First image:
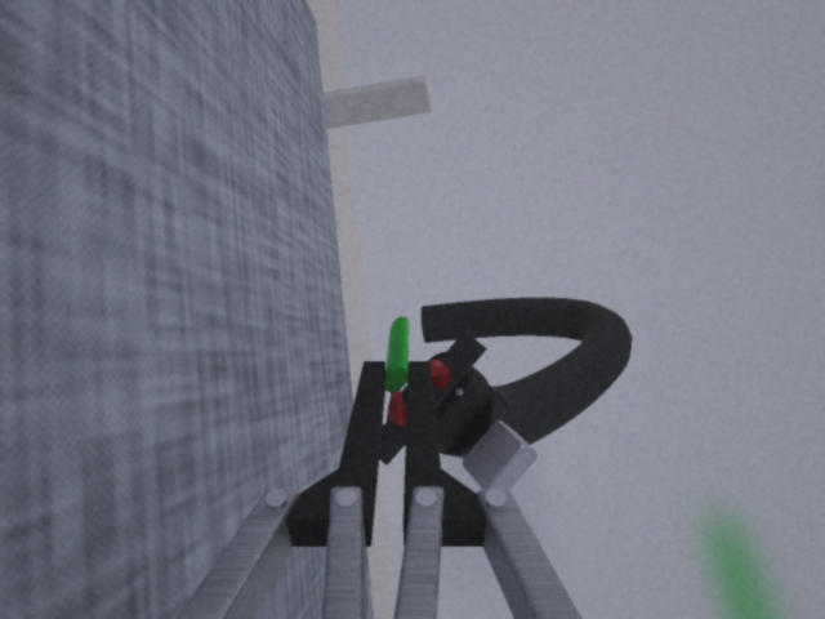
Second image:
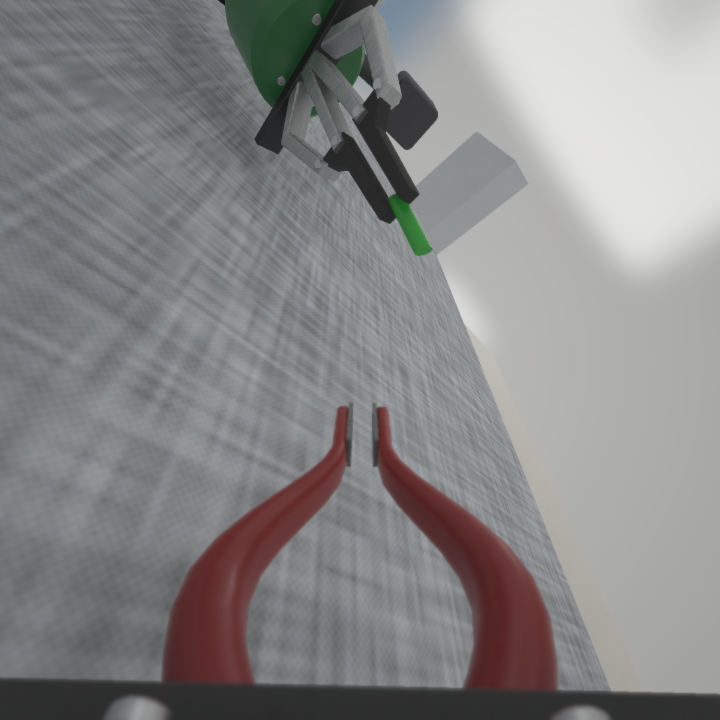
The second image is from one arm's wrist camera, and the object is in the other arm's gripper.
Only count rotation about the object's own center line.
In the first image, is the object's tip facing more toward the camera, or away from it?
away
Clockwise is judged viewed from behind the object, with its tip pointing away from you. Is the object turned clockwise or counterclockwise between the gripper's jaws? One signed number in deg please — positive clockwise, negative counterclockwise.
30
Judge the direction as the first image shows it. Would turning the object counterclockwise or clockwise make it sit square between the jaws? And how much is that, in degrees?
counterclockwise, 30°
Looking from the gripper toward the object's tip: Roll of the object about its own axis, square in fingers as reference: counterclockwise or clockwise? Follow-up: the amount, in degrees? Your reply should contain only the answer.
clockwise, 30°
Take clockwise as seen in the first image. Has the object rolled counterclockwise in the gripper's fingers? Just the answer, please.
no
